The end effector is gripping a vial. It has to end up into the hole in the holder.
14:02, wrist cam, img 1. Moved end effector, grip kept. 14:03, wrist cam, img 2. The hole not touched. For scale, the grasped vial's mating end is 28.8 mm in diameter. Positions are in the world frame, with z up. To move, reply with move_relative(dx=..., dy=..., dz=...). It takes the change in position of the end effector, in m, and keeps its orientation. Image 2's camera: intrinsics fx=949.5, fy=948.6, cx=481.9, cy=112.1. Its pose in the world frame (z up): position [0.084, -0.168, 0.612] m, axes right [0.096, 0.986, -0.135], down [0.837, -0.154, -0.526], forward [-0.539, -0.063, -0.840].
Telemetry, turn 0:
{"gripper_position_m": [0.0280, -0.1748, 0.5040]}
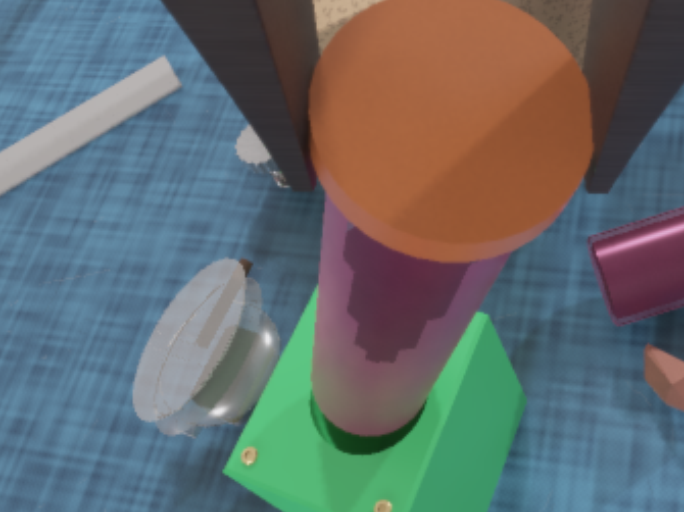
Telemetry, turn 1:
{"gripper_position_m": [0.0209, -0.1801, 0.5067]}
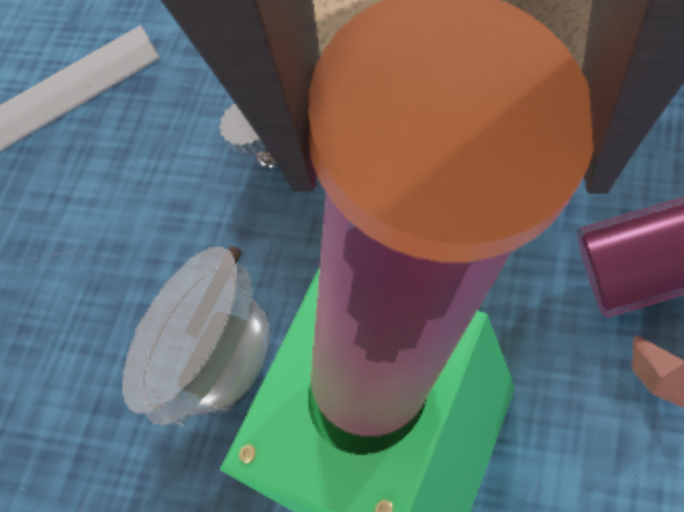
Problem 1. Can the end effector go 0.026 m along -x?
move_relative(dx=-0.0260, dy=0.0000, dz=0.0000)
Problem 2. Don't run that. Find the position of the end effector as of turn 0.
[0.0280, -0.1748, 0.5040]
